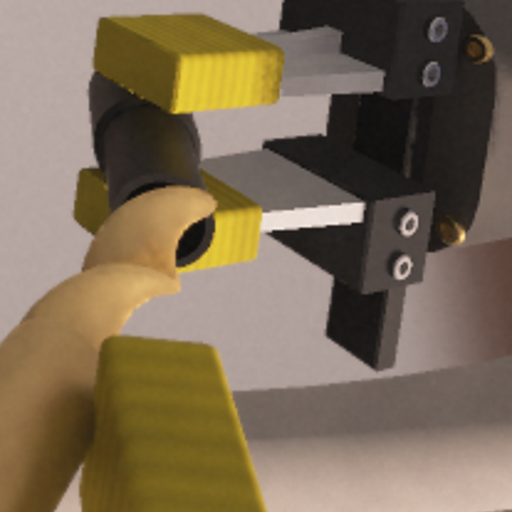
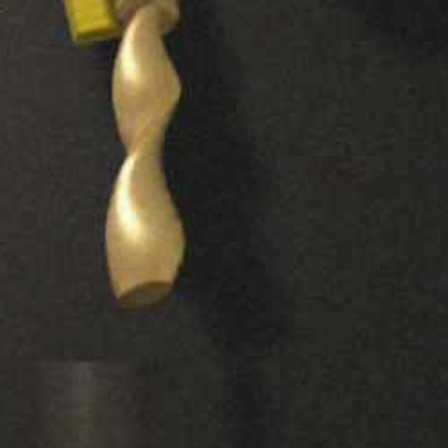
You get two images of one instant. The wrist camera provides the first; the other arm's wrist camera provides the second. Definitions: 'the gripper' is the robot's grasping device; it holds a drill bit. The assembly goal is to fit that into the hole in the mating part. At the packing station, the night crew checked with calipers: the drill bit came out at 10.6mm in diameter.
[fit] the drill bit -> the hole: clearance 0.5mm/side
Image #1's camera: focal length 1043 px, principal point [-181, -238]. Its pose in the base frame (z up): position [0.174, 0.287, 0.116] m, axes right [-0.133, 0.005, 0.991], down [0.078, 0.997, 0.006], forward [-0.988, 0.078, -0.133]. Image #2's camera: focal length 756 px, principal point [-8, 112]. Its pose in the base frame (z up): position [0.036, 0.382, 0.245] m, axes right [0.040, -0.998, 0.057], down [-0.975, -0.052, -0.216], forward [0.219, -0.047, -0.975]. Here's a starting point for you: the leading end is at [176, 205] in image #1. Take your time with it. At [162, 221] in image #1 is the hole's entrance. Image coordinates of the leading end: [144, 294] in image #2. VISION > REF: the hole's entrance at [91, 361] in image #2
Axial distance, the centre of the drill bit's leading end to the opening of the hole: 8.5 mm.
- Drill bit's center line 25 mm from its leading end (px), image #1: [126, 276]
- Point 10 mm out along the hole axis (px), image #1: [170, 259]
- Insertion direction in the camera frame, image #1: [0.21, -0.08, 0.97]
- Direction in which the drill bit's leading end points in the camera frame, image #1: [0.52, 0.05, 0.86]
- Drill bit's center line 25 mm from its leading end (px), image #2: [145, 138]
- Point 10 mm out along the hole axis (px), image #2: [91, 281]
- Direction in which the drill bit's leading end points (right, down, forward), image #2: [-0.13, 0.80, -0.59]
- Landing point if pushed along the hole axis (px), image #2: [145, 363]
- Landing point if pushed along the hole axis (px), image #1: [169, 175]
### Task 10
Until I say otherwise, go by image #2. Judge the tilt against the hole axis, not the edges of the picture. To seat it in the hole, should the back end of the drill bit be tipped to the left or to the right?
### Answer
left
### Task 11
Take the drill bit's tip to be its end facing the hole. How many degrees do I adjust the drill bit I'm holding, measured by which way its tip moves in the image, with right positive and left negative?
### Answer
2°
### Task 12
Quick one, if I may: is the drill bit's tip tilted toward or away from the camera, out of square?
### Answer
Toward
